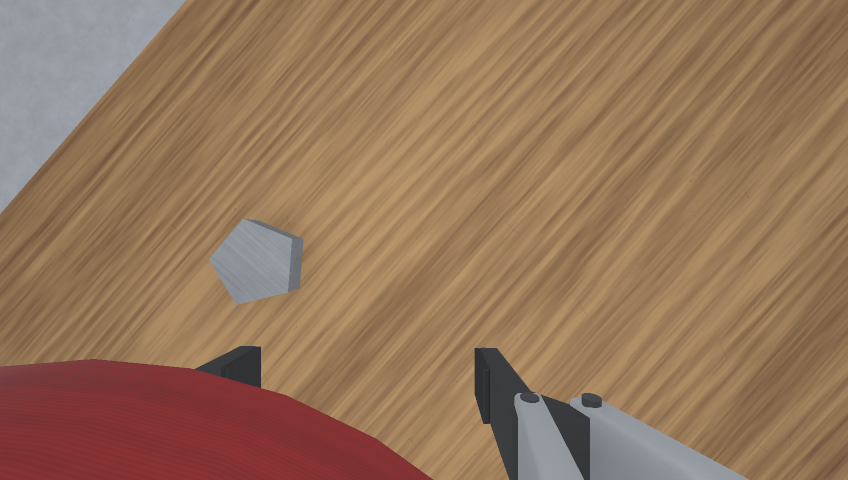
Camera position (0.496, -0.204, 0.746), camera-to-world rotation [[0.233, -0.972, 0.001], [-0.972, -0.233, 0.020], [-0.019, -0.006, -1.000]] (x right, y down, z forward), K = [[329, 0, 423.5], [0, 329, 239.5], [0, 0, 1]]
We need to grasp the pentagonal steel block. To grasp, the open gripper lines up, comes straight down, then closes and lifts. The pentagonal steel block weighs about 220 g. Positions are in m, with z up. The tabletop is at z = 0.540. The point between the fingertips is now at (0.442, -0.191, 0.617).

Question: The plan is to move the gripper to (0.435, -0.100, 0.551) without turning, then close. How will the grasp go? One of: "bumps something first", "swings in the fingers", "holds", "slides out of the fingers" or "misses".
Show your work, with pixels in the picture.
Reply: Open fingertips: (169, 300) and (308, 301)
Their height above the table: 0.011 m
Way in: clear.
The fingers overlap it by 0.006 m from their tips.
Width at the pads: 0.033 m
Once gripped, the pads press on it about 20° from head-on.
Weight: about 220 g
Center of mass: (261, 261), 0.019 m horizontally from the middle of where it's gripped
The pads can hold that.
Answer: holds
